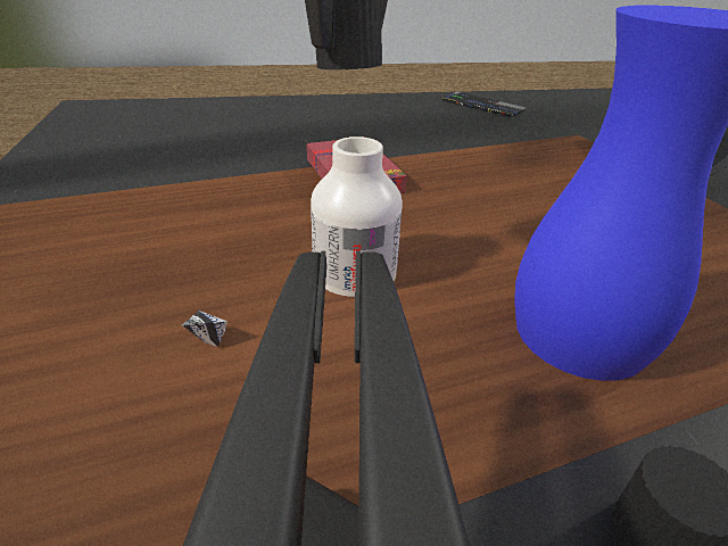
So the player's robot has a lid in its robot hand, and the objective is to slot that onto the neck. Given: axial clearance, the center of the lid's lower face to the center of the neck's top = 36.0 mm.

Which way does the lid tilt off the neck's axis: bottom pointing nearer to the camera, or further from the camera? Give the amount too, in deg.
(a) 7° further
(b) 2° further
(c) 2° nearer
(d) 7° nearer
d
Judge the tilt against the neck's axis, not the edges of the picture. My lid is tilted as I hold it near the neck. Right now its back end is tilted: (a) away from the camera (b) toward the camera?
a
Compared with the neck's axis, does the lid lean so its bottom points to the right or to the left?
right
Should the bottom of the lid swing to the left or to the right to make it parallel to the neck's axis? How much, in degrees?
4° left
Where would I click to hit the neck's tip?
(357, 145)
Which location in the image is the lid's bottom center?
(349, 66)
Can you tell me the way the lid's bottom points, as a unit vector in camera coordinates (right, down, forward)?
[0.05, 0.88, 0.48]
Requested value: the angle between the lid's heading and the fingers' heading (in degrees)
7
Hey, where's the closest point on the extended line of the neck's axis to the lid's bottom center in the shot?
(359, 66)
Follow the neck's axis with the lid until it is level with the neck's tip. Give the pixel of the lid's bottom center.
(348, 145)
